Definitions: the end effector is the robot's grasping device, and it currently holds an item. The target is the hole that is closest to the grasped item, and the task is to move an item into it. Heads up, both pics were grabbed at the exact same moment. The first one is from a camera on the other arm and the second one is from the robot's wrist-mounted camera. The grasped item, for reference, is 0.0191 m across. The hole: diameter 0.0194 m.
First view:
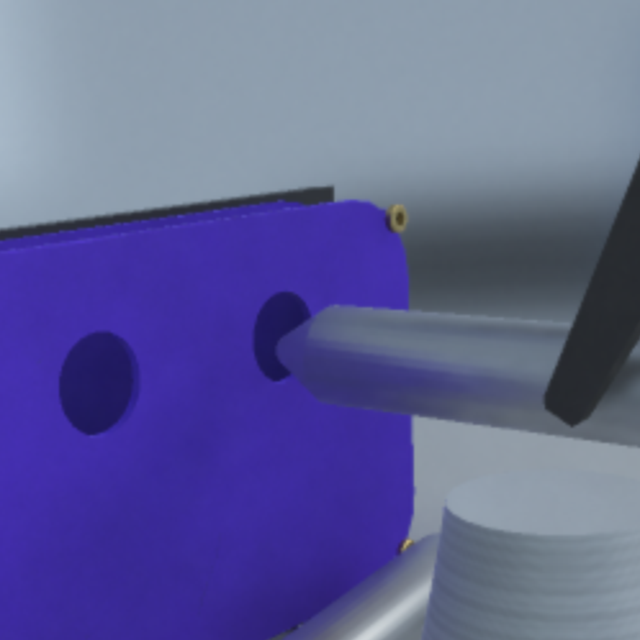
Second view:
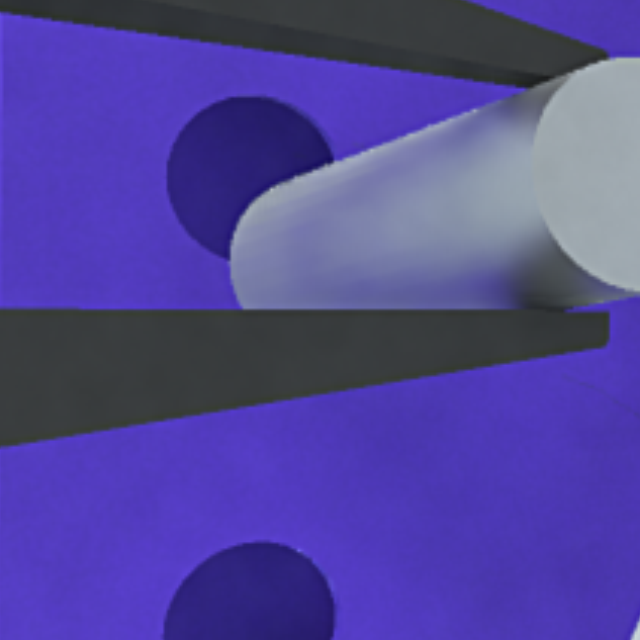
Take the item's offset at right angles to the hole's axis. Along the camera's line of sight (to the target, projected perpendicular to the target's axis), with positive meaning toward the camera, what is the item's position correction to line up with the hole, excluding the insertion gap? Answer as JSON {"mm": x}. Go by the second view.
{"mm": -1.5}
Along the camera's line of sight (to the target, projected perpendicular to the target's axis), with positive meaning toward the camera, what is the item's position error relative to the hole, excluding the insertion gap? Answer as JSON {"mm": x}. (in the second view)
{"mm": 1.5}
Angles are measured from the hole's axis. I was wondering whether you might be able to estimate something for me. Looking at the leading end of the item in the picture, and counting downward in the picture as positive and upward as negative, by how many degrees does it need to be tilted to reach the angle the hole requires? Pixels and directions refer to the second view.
-4.8°
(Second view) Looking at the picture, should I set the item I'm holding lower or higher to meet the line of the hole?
higher
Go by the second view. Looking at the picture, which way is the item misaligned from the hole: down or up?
Down
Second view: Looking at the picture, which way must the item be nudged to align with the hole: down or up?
Up
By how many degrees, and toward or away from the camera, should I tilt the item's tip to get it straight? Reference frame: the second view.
2.7 degrees, away from the camera.
